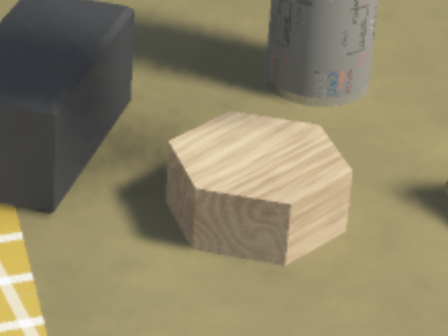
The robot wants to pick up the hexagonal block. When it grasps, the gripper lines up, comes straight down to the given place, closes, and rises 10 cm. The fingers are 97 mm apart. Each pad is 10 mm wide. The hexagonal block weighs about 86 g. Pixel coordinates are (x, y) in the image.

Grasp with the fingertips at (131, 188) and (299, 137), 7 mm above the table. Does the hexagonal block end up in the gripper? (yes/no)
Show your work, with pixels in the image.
Way in: clear.
The fingers overlap it by 25 mm from their tips.
They meet a corner or a slope.
That's too steep for friction to hold.
Answer: no
